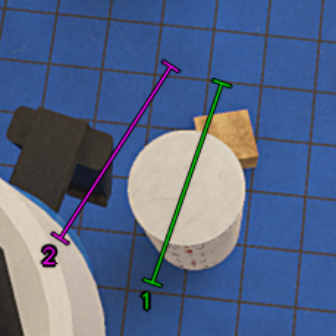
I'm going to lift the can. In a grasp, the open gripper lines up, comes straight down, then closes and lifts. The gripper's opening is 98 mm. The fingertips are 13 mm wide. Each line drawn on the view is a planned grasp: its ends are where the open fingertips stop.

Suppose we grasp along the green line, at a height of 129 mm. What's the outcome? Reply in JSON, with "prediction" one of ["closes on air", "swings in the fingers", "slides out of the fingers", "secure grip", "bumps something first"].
{"prediction": "secure grip"}
